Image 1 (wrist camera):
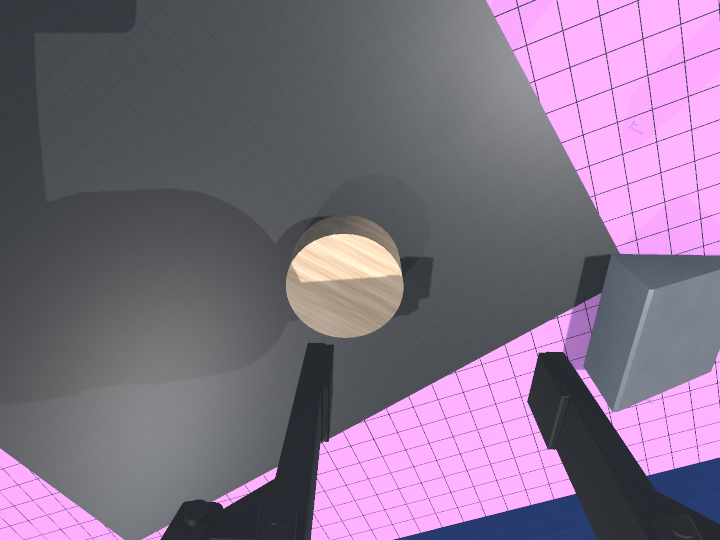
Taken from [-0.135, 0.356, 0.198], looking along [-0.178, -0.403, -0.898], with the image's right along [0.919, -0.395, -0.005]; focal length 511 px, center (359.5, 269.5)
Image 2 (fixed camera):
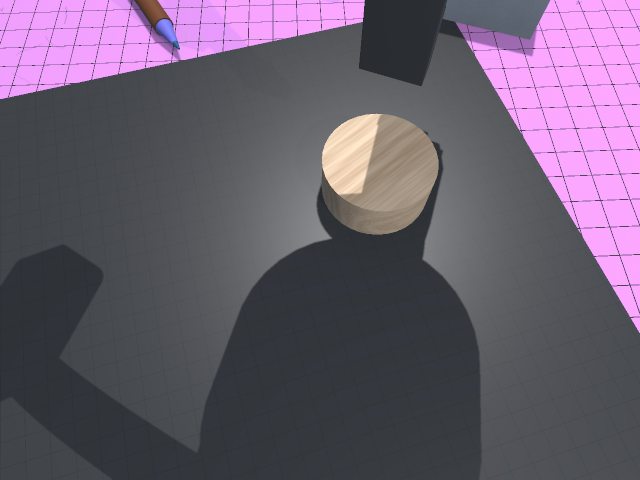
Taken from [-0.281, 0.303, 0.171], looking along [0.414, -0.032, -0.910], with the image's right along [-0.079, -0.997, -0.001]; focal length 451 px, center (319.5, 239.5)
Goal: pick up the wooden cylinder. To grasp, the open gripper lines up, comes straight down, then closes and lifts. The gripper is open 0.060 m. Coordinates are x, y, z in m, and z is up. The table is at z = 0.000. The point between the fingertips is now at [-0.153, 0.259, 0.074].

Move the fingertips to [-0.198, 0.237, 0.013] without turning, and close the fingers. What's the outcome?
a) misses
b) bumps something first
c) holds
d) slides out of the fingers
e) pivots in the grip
a
